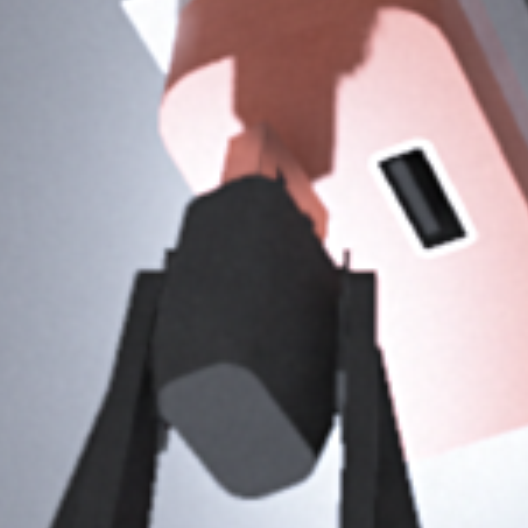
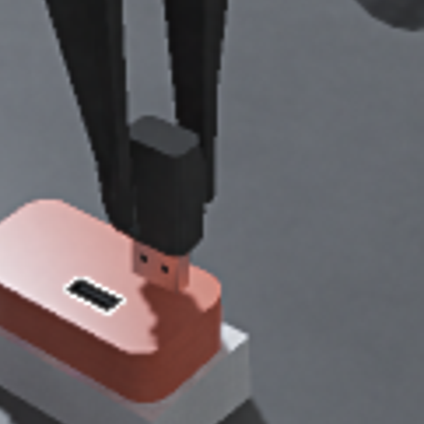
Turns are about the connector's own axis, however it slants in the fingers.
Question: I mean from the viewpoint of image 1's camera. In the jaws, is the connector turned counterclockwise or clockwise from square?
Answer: counterclockwise

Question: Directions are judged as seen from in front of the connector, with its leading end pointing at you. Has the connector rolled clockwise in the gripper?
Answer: yes
